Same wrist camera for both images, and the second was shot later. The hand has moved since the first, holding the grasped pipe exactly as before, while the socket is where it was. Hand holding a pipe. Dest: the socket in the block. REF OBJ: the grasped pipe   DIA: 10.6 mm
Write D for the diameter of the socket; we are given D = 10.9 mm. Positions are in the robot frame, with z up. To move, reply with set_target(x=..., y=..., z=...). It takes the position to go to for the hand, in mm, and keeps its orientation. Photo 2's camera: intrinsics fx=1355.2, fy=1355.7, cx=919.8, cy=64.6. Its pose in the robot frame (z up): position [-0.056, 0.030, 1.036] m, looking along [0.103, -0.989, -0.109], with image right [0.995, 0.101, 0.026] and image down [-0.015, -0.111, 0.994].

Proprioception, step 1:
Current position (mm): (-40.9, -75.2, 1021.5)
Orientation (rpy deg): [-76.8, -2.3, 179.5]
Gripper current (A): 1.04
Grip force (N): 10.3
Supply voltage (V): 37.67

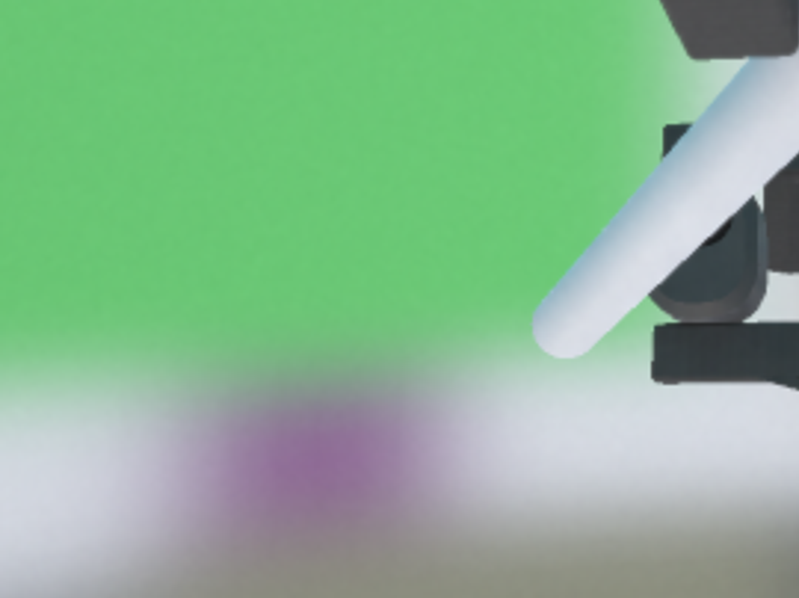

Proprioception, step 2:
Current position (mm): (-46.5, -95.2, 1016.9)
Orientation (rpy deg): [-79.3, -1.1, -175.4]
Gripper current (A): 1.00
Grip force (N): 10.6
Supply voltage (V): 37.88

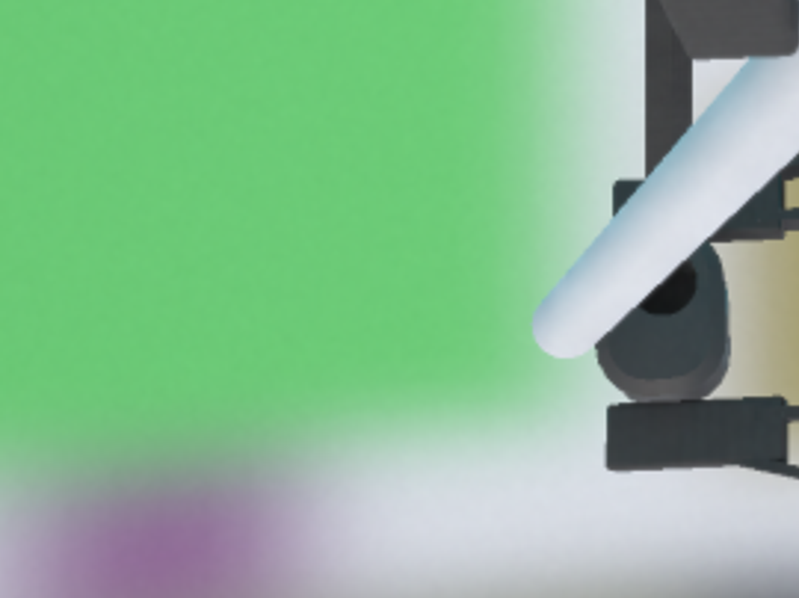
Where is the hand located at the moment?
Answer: (-46.5, -95.2, 1016.9)
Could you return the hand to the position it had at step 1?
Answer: set_target(x=-40.9, y=-75.2, z=1021.5)
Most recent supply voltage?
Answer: 37.88 V
